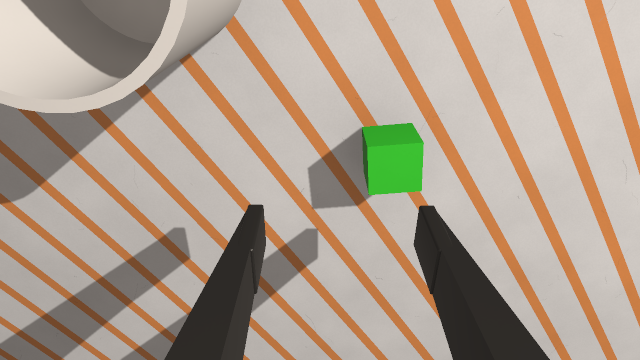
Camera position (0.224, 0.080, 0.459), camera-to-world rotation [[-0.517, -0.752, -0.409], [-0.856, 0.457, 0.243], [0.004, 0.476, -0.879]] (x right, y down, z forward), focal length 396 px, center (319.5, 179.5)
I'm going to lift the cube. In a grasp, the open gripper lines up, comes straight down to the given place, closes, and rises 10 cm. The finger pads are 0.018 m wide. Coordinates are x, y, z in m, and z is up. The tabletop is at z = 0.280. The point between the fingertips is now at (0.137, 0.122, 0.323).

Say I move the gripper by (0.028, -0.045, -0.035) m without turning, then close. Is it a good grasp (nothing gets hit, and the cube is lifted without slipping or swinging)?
No

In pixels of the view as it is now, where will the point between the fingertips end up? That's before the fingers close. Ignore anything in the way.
(395, 90)

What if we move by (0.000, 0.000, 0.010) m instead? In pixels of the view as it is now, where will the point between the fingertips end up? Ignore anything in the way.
(341, 239)

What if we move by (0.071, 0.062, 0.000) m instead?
(107, 164)

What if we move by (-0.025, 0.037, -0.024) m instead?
(299, 262)

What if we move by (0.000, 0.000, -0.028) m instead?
(337, 191)

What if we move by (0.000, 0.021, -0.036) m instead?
(300, 202)

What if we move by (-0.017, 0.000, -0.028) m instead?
(354, 216)
